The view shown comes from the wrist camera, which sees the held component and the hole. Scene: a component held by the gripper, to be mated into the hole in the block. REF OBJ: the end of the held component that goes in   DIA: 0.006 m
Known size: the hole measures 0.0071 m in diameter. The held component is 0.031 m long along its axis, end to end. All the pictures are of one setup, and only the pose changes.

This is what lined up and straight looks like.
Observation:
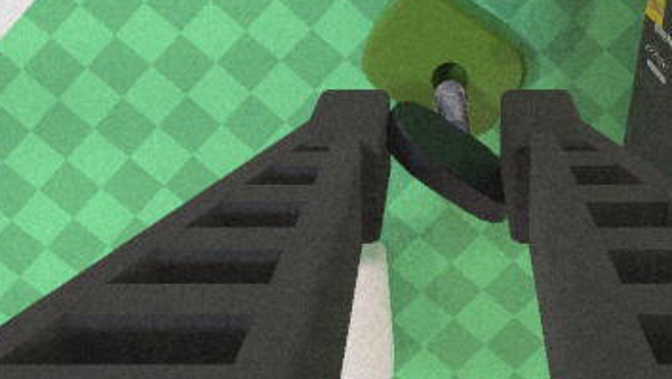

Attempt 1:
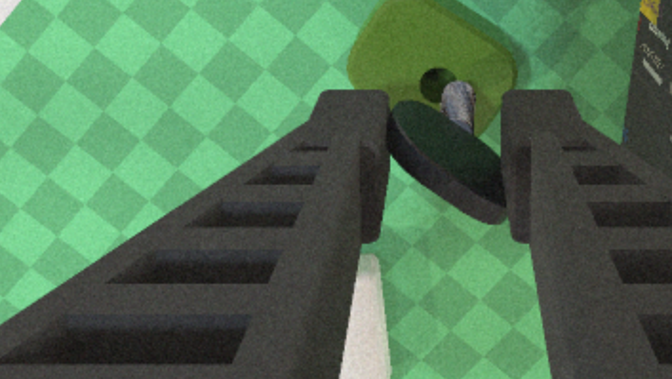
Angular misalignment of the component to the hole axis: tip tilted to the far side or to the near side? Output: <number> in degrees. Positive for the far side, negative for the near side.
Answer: 0
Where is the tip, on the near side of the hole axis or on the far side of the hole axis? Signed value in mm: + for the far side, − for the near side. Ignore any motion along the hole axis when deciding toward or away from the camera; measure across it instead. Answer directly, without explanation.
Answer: 0.6
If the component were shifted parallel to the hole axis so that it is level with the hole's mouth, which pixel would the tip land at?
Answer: [458, 88]

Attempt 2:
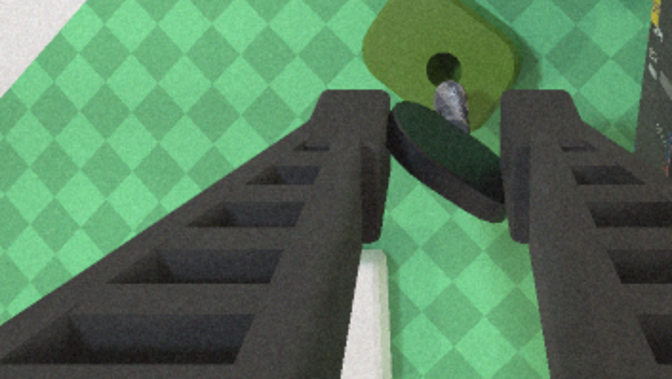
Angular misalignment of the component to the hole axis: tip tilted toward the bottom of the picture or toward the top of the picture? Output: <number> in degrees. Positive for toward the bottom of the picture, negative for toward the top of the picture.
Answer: -10
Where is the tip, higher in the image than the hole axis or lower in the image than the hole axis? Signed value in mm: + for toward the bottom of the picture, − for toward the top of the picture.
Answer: 2.6
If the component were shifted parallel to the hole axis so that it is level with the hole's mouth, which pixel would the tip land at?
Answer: [459, 84]

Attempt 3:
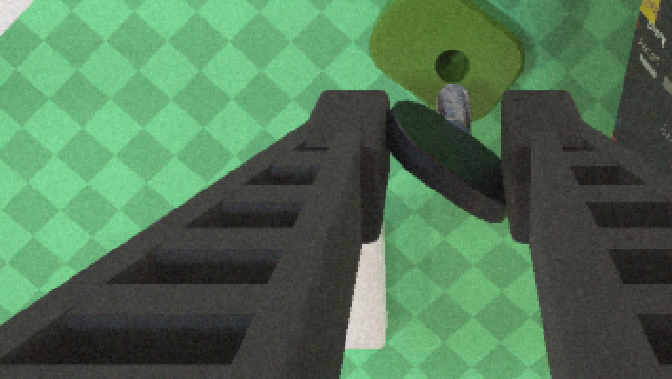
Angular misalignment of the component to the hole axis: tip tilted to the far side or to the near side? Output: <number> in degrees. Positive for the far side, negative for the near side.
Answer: 3
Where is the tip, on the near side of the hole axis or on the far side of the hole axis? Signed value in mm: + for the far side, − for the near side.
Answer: 0.1
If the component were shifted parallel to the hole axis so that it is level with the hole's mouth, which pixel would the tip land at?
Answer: [453, 66]
